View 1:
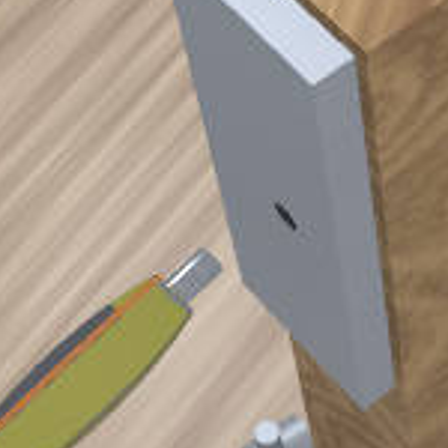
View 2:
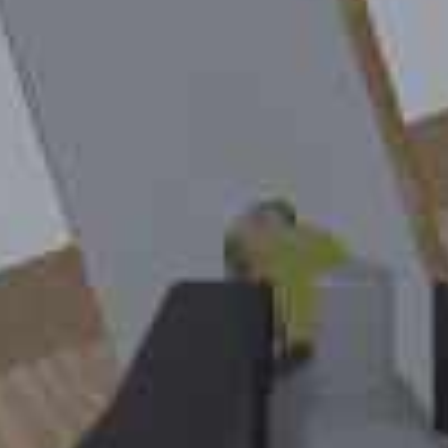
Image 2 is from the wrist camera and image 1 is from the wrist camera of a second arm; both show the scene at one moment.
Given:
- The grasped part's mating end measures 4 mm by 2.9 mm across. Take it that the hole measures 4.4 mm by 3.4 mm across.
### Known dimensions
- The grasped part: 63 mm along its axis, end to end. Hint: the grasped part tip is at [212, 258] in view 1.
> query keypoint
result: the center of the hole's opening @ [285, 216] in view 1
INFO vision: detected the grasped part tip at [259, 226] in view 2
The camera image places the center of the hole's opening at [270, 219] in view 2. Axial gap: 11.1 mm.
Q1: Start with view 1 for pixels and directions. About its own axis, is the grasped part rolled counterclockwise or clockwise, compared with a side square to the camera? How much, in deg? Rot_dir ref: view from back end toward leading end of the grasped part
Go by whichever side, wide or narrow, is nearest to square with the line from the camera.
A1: Hard to tell from this view: somewhere between 3° counterclockwise and 46° counterclockwise. A closer look or another angle would help.

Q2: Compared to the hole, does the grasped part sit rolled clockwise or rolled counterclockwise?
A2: Clockwise

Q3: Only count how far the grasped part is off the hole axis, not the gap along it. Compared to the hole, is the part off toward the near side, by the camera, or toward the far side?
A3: Toward the near side, 1.5 mm.

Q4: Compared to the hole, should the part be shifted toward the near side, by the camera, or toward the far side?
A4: Toward the far side, 1.5 mm.

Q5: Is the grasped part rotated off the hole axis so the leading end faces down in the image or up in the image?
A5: Up
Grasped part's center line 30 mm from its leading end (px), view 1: [30, 431]
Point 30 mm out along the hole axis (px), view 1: [88, 356]
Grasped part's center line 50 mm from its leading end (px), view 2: [342, 421]
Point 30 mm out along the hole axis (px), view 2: [261, 300]
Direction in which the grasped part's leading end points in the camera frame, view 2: [-0.10, -0.12, 0.99]
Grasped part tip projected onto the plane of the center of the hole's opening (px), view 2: [263, 199]
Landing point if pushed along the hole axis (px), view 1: [283, 207]

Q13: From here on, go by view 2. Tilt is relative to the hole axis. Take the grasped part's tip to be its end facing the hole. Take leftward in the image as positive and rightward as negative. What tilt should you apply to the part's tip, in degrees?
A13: -7°

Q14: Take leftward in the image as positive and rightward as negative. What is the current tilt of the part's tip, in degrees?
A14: 7°
